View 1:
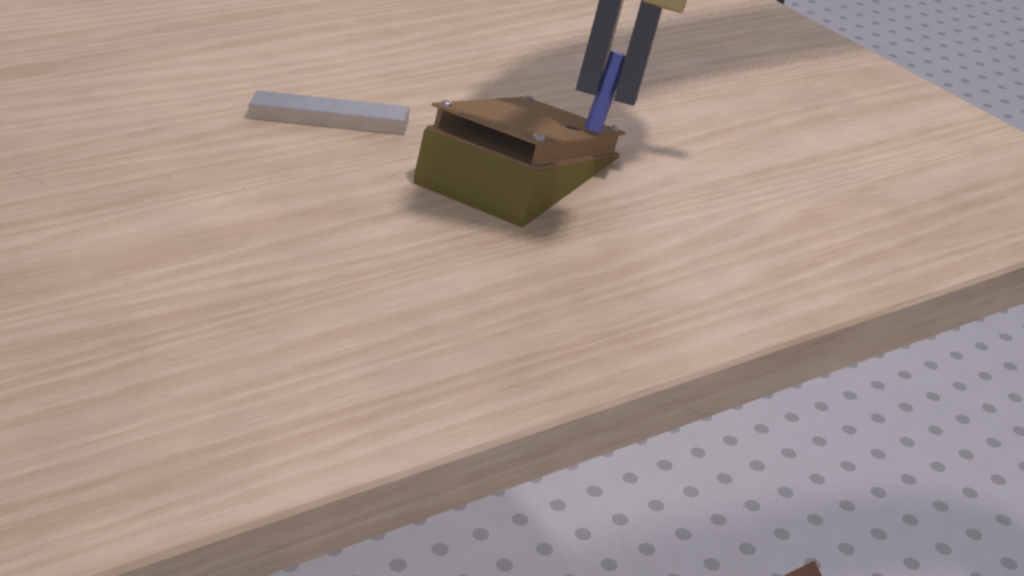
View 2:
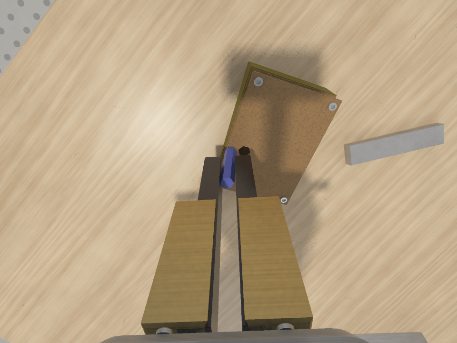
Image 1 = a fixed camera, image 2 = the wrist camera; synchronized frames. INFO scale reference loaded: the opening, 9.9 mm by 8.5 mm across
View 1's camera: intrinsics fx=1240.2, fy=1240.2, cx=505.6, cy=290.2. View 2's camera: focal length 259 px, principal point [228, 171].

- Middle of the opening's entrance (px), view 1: [572, 128]
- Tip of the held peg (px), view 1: [592, 130]
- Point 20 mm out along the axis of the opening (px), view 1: [582, 92]
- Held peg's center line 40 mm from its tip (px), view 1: [617, 58]
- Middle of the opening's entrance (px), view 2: [244, 151]
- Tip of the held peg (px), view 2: [230, 151]
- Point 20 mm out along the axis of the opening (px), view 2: [245, 163]
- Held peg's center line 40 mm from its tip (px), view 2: [227, 181]
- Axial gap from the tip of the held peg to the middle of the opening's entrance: 2.1 mm
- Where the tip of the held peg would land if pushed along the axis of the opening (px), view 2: [230, 150]
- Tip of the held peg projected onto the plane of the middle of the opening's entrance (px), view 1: [591, 133]
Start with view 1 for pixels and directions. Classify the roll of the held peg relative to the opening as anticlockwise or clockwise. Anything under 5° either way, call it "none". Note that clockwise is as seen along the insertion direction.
Anticlockwise
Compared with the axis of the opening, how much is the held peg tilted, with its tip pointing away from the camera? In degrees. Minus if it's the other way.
-2
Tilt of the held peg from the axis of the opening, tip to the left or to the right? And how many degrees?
Left, 4°
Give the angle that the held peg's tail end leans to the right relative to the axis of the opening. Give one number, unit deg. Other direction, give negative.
4
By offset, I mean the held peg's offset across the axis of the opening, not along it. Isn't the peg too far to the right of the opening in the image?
Yes
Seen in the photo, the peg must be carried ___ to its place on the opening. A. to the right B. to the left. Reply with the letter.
B
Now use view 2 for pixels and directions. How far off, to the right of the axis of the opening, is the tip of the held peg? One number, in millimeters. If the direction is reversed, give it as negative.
-10.7
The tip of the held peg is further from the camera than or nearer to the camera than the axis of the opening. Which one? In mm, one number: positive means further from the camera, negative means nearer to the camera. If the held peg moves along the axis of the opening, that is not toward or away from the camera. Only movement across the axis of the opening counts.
-1.6
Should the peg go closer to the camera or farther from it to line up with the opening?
Farther
